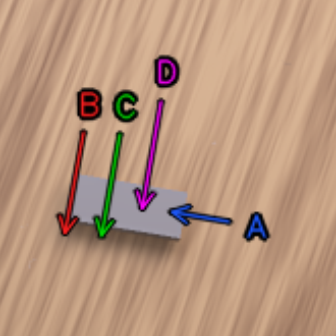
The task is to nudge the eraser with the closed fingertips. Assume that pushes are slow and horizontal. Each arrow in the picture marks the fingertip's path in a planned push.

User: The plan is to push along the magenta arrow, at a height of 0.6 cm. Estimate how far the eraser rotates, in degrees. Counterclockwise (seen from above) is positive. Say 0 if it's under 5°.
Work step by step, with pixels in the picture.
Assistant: The push goes from (161, 101) to (142, 208).
In the picture, it goes mostly down.
The center of mass is at (126, 207).
The push's line passes right of the center of mass.
Pushing down, right of the center of mass, turns it clockwise.
Answer: -28
